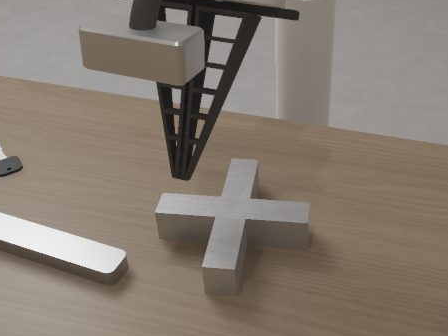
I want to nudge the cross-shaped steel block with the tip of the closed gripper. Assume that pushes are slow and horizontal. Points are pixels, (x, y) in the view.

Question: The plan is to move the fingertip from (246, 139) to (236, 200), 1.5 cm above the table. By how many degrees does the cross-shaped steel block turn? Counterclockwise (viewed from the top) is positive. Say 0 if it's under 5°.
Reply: 0
